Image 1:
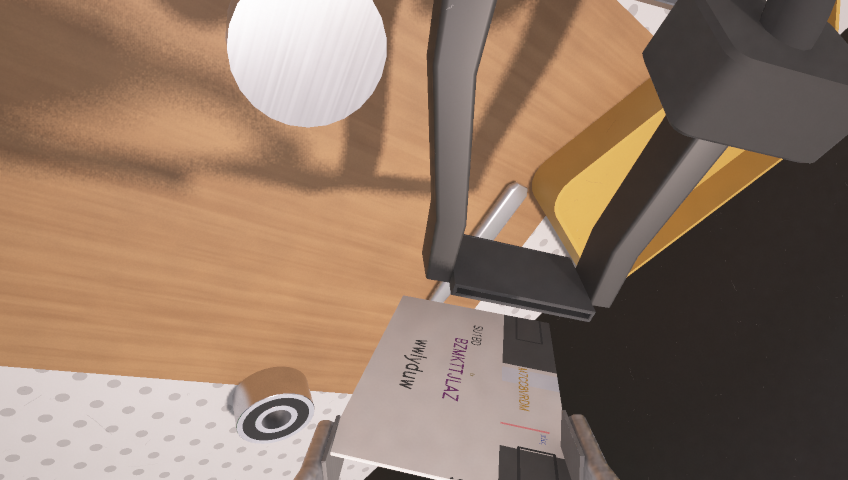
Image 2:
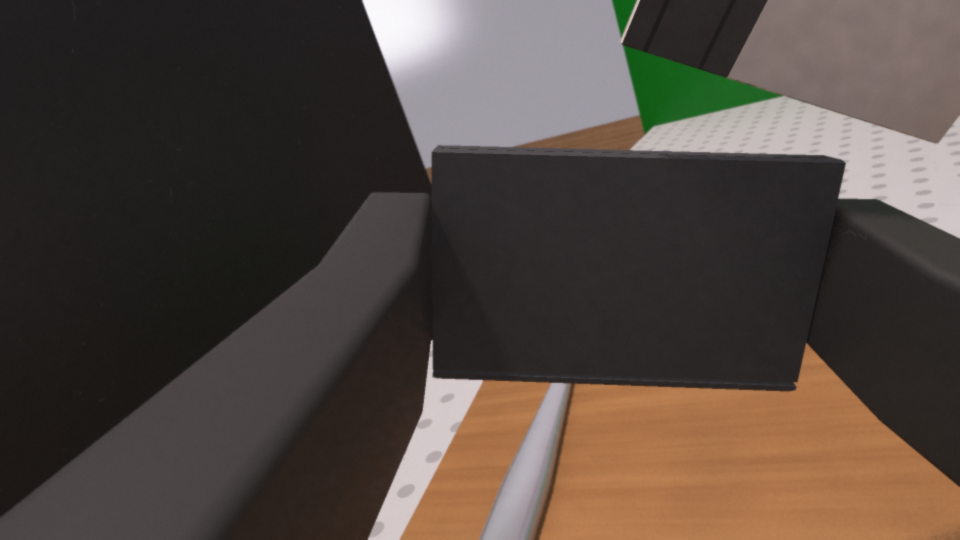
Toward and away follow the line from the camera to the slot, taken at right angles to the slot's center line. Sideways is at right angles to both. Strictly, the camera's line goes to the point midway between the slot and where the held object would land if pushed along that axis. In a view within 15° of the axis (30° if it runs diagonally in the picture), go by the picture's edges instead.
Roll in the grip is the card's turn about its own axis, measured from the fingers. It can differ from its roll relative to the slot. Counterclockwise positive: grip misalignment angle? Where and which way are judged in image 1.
-10.2°
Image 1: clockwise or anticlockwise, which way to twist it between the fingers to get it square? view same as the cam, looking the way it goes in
anticlockwise
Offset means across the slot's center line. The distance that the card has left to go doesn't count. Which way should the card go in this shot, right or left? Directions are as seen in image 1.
It should go right.
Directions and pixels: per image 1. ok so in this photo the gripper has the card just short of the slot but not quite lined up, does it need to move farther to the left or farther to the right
farther to the right
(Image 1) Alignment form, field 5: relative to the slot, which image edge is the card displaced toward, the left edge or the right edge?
Left edge
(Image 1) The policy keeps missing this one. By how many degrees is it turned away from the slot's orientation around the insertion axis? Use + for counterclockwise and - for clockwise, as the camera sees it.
9.8°
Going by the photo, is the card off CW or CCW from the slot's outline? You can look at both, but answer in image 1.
It's off 9.8° CCW.
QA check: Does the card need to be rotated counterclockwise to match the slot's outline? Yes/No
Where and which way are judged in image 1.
No
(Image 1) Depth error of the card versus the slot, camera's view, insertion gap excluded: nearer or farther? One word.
nearer
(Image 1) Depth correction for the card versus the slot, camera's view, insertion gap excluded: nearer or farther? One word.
farther
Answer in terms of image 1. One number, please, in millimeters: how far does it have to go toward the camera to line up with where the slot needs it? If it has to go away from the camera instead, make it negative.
-10.6 mm
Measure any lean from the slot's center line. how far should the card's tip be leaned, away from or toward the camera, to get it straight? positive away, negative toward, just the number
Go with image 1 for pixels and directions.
-19.9°
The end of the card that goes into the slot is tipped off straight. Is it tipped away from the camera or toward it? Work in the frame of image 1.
away
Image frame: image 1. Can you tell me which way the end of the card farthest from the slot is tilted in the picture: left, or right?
Left
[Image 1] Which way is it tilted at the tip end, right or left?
right
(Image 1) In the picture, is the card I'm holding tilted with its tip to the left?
No
